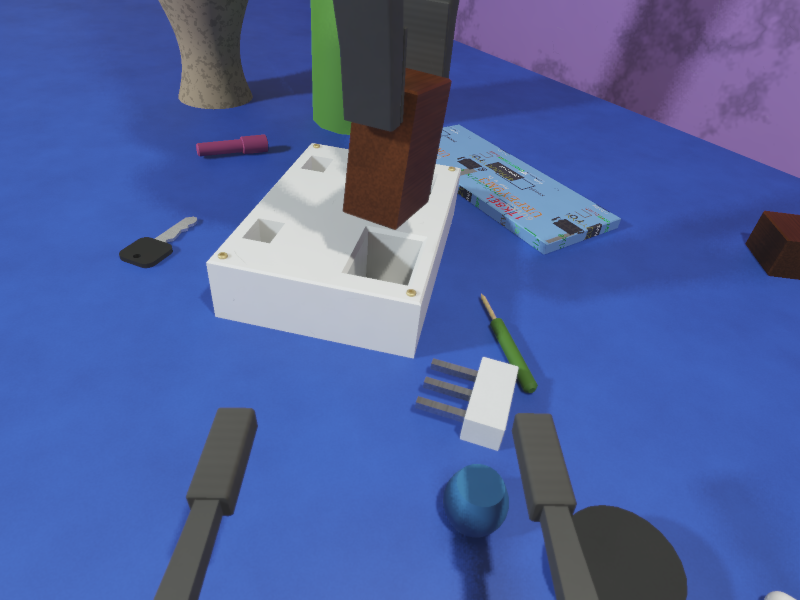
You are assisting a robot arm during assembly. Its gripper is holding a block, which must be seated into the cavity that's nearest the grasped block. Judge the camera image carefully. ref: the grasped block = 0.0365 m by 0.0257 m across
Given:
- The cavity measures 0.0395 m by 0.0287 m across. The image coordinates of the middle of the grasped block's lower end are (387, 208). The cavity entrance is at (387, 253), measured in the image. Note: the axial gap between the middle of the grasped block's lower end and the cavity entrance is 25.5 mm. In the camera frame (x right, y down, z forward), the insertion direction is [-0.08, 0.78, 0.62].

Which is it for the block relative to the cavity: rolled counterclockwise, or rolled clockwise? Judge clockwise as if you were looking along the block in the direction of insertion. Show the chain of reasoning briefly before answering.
Across its tip, its midline runs from (363, 200) to (411, 216)
Matched to the cavity, that would run from (361, 202) to (412, 214)
So it's rolled about 13° clockwise
Answer: clockwise
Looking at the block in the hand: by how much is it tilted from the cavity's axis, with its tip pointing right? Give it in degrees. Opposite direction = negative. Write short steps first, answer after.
Tip at (387, 208)
50 mm back along its center line: (404, 94)
If it were straight, that would be at (395, 96)
The difference has a component of 8.2 px right
At about 2.52 px/mm, that's 8.2 / 2.52 = 3.3 mm
Its back end leans asin(3.3 / 50) = 4° that way, so its tip points left
Answer: -4
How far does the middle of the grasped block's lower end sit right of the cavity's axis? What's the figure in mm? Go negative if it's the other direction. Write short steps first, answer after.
Tip at (387, 208), cavity at (387, 253)
Gap along the axis ≈ 25.5 mm
Pushed straight in, it lands at (383, 255)
Its miss has a component of 3.5 px left
Scale that way ≈ 2.08 px/mm
Offset = 3.5 / 2.08 = 1.7 mm
Answer: -1.7
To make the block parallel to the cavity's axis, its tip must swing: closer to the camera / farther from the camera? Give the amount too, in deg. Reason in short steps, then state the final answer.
If it were straight, the block would be seen about 61° from end-on
It's seen about 66° from end-on
Its back end leans 66 - 61 = 5° farther from the camera, so its tip points closer to the camera
Answer: 5° farther
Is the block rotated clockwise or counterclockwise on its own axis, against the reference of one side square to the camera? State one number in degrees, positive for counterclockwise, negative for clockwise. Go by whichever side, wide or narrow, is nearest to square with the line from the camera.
-22
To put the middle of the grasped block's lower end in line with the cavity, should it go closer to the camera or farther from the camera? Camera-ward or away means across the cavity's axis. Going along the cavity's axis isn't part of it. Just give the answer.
farther
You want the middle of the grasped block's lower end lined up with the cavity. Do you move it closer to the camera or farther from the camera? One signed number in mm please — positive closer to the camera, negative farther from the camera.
-1.4
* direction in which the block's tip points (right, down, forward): [-0.15, 0.82, 0.55]
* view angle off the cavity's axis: 56°
